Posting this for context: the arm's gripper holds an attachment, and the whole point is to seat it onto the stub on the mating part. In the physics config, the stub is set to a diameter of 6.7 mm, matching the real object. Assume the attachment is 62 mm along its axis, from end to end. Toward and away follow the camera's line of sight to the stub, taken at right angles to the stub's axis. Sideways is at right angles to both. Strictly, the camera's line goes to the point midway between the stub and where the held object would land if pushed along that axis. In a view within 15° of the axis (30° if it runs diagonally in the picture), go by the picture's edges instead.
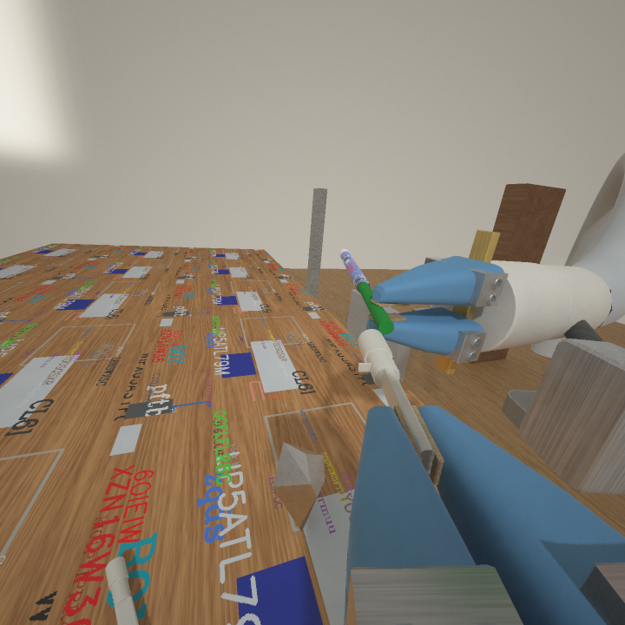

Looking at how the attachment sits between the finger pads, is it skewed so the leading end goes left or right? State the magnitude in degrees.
Left, 0.7°

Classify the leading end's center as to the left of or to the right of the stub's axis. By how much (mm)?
Left, 8.6 mm

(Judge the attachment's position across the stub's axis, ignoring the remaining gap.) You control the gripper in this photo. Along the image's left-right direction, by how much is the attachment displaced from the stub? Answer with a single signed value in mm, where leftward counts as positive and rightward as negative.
+8.6 mm

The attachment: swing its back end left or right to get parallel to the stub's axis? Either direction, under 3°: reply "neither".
neither

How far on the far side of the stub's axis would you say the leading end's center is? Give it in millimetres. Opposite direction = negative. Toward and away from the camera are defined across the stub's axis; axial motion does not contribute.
2.2

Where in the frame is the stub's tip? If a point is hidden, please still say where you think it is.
(386, 327)

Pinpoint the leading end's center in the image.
(370, 340)

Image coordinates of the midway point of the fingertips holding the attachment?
(403, 415)

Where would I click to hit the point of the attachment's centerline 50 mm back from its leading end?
(408, 426)

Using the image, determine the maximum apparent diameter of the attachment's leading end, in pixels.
26 px

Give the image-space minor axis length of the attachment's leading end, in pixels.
22 px

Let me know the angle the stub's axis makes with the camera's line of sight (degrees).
30.1°

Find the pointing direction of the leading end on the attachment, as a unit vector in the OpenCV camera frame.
[-0.03, -0.39, 0.92]

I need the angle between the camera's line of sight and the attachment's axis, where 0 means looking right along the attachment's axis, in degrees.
31.2°

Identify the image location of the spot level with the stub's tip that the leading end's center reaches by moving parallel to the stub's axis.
(370, 339)
